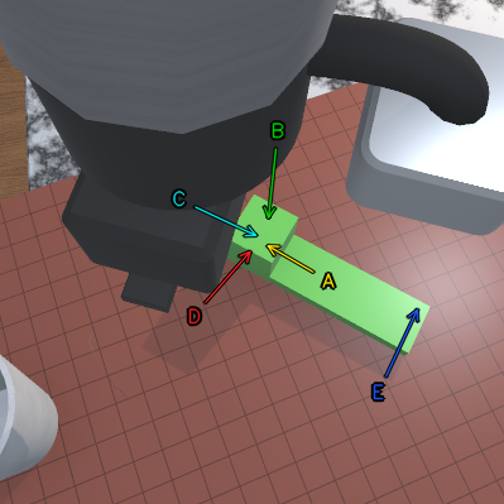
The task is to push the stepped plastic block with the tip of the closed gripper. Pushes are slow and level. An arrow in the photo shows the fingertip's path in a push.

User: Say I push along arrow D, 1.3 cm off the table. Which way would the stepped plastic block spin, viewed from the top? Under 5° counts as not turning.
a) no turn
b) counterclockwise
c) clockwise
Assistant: c
